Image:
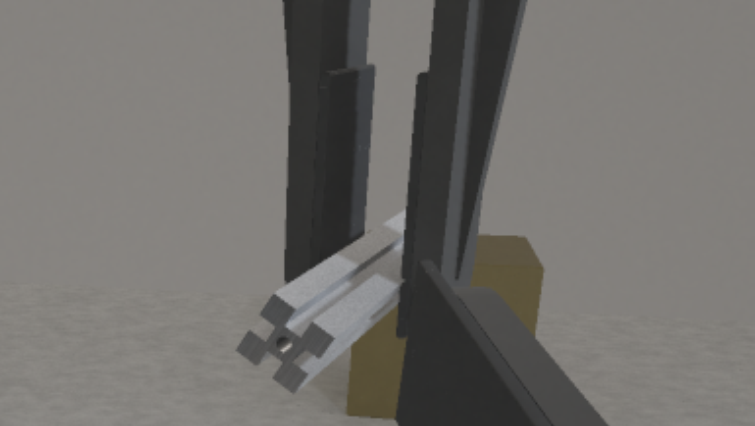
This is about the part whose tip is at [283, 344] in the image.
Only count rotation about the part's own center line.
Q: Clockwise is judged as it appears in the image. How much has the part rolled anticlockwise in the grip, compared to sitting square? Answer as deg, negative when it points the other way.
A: -31
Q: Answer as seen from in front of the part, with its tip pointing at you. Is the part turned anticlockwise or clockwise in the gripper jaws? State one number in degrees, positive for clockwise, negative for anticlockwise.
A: +31
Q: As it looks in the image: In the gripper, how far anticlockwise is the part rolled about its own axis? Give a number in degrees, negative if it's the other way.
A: -31
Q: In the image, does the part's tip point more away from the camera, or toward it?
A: toward
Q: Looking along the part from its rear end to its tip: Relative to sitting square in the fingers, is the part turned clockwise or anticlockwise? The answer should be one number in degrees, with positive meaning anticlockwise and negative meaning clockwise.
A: +31
